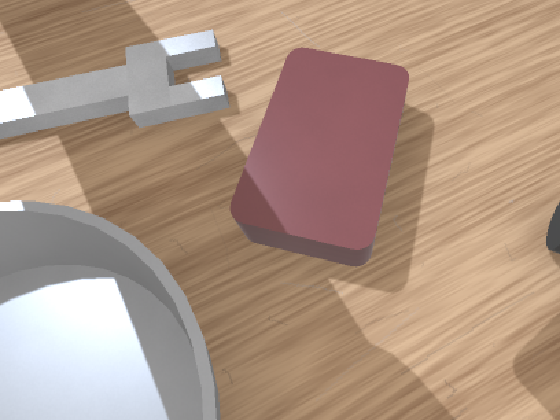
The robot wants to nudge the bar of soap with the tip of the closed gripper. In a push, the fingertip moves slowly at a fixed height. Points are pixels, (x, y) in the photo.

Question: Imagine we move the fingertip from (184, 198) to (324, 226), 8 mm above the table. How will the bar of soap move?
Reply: It slides, and turns counterclockwise by about 35° (seen from above).

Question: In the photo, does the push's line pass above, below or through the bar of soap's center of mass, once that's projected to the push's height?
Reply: Below it

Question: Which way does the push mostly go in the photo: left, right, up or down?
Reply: right
